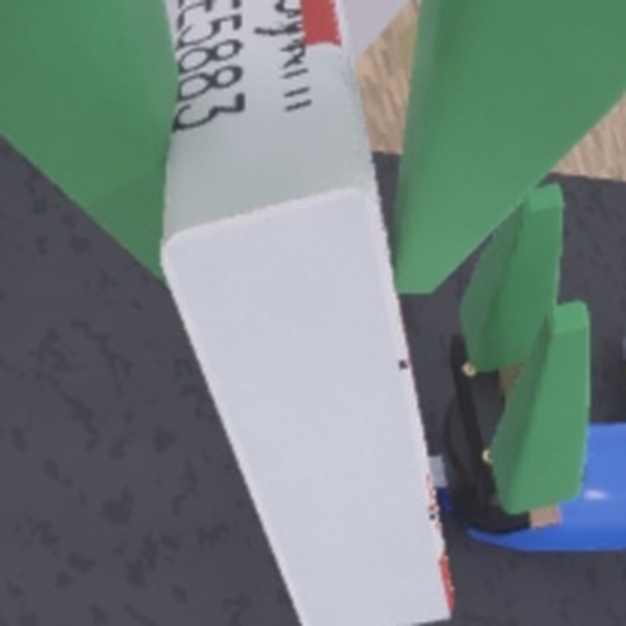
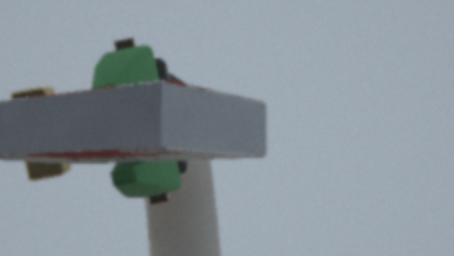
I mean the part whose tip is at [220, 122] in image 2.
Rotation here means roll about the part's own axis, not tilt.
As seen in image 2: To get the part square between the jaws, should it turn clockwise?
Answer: no
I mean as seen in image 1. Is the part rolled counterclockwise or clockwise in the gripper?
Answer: counterclockwise
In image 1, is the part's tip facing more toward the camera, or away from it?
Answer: away
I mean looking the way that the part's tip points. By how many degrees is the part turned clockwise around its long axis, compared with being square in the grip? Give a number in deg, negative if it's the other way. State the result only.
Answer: -14
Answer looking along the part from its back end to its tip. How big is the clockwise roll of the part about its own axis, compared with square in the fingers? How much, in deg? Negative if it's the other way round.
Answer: -14
